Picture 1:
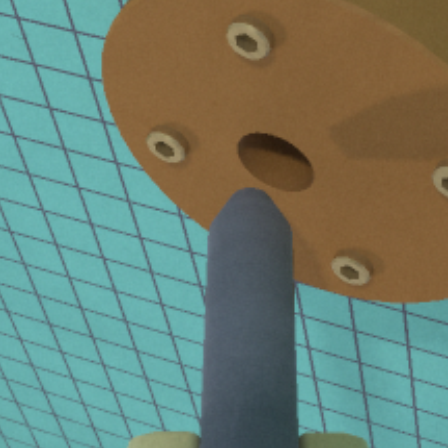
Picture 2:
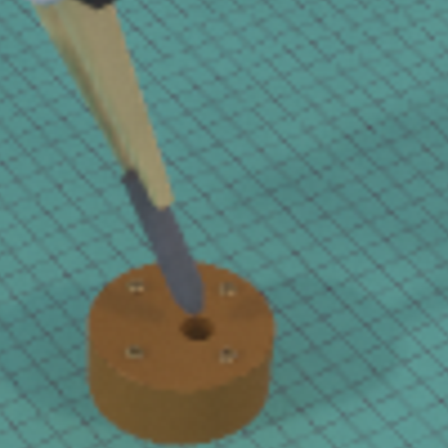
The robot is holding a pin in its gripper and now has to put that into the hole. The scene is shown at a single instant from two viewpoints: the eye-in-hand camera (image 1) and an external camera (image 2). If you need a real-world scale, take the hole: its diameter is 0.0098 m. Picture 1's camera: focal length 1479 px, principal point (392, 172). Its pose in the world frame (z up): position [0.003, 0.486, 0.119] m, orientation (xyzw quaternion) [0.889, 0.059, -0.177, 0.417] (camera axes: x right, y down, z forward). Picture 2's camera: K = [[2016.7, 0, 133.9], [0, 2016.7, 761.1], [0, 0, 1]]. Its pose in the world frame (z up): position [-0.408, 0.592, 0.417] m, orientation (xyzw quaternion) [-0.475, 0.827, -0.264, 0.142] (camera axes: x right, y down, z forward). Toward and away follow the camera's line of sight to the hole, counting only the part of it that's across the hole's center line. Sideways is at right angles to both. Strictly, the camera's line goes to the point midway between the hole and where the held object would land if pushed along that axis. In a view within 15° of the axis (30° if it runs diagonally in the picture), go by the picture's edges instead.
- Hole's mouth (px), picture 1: (275, 162)
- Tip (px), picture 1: (250, 204)
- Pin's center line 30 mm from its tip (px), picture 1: (249, 399)
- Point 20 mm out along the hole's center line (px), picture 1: (199, 296)
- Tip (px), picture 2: (196, 309)
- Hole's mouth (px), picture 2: (197, 328)
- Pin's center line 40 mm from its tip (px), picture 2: (141, 182)
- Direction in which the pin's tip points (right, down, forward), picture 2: [0.38, 0.72, 0.57]
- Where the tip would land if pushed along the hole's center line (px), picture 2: (195, 329)
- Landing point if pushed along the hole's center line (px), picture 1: (276, 159)
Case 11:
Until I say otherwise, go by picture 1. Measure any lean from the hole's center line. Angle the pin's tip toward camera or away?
toward
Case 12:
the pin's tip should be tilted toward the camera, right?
yes
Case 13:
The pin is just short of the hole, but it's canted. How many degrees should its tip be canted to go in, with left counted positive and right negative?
-18°
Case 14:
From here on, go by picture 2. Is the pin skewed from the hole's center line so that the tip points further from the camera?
No
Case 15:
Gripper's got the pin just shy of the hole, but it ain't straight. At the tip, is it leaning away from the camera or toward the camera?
Toward
